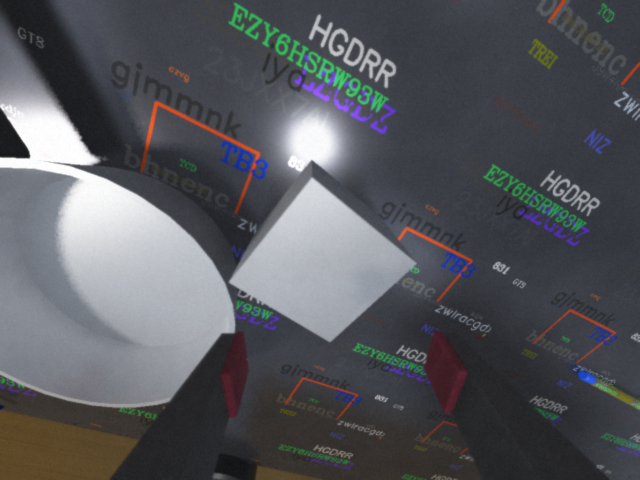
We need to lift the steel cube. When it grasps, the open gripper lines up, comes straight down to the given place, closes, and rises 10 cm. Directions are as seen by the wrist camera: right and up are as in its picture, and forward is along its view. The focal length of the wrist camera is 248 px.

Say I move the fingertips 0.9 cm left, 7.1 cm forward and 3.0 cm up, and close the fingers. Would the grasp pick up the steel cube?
No.

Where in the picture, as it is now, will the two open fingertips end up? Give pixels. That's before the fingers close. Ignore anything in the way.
(266, 250) and (364, 251)

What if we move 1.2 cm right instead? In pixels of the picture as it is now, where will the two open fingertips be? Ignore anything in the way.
(283, 350) and (463, 349)

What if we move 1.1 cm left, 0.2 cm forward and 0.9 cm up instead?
(215, 321) and (394, 320)

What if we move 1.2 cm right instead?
(282, 350) and (463, 349)
